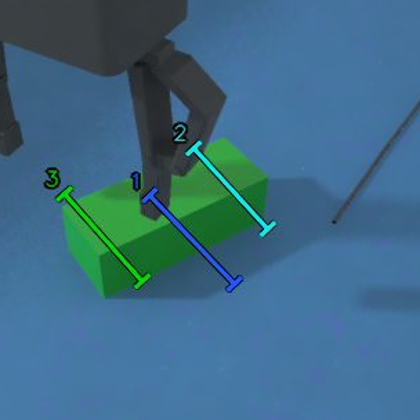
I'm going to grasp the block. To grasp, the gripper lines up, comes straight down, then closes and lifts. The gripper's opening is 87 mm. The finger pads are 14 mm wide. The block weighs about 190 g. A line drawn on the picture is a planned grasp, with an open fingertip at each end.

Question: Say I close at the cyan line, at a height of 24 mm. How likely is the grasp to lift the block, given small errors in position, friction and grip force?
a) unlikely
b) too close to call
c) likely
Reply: c
